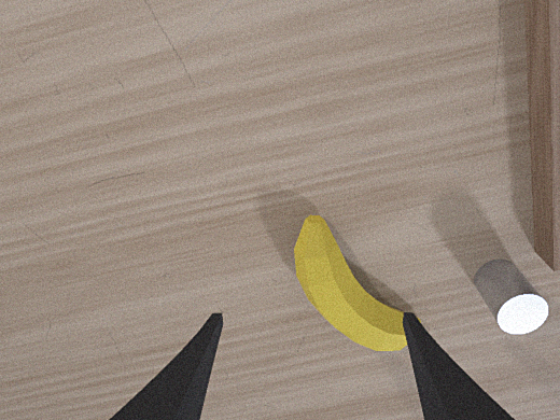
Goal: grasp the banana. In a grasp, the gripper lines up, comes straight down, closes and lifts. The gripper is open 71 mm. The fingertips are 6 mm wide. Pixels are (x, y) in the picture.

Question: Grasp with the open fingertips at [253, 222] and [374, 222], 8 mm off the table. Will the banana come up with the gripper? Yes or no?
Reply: No
